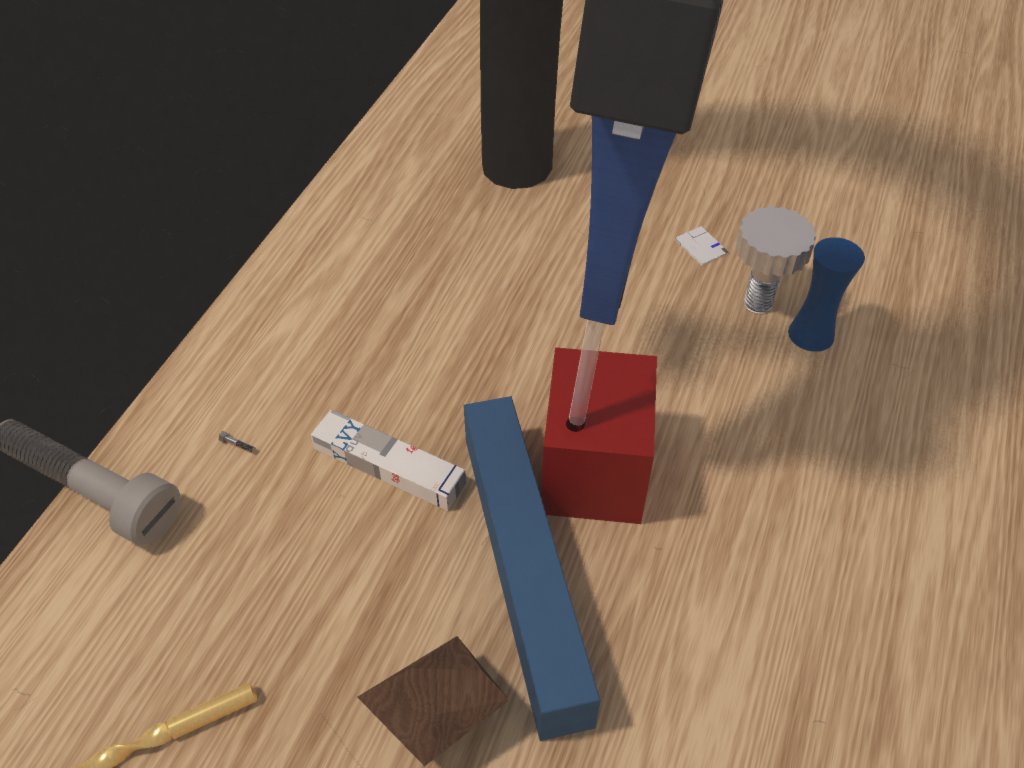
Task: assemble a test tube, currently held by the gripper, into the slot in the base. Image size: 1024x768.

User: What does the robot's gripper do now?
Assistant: Tilt the test tube's rear end 5 degrees left and 10 degrees closer to the camera, pivoting on its tip. Then push it straight in.
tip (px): (576, 420)
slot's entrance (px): (575, 424)
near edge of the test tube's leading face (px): (576, 425)
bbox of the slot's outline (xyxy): [565, 416, 584, 431]
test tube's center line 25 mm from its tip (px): (583, 385)
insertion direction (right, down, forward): [0.00, 0.63, 0.78]
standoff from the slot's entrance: 3 mm
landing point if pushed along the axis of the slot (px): (576, 424)
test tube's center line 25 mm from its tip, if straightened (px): (579, 391)
